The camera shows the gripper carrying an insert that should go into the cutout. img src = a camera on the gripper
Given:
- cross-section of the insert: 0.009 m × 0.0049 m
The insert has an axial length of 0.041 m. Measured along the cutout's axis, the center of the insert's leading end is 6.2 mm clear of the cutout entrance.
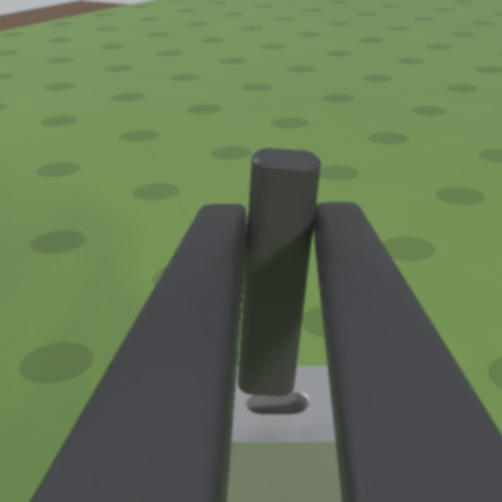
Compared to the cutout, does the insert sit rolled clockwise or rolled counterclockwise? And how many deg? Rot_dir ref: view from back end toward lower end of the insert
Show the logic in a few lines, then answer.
Across its lower end, its midline runs from [240, 385] to [291, 387]
Matched to the cutout, that would run from [240, 384] to [291, 388]
So it's rolled about 1° counterclockwise
Answer: Counterclockwise, 1 degree
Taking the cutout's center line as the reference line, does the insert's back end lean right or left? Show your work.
Lower end at [265, 386]
30 mm back along its center line: [280, 225]
If it were straight, that would be at [261, 209]
The difference has a component of 18.8 px right
At about 7.29 px/mm, that's 18.8 / 7.29 = 2.6 mm
Its back end leans asin(2.6 / 30) = 5° that way, so its lower end points left
Answer: Right
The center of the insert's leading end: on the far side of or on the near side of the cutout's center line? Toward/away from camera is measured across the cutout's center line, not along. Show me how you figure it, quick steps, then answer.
Lower end at [265, 386], cutout at [277, 401]
Gap along the axis ≈ 6.2 mm
Pushed straight in, it lands at [266, 418]
Its miss has a component of 16.5 px to the near side
Scale that way ≈ 3.86 px/mm
Offset = 16.5 / 3.86 = 4.3 mm
Answer: Near side
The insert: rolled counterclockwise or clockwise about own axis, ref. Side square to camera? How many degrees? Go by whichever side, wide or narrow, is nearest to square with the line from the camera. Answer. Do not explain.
Counterclockwise, 3 degrees
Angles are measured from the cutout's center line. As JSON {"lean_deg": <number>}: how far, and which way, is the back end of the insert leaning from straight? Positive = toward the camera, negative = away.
{"lean_deg": 9}
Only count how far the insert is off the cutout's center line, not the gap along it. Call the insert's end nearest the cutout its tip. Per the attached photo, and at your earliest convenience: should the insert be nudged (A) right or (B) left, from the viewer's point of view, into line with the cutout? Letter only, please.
A
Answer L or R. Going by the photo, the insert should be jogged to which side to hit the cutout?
R
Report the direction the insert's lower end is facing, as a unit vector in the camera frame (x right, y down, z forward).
[-0.08, 0.83, 0.55]
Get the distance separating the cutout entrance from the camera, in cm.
13.0 cm
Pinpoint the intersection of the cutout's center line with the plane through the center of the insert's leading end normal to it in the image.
[276, 370]
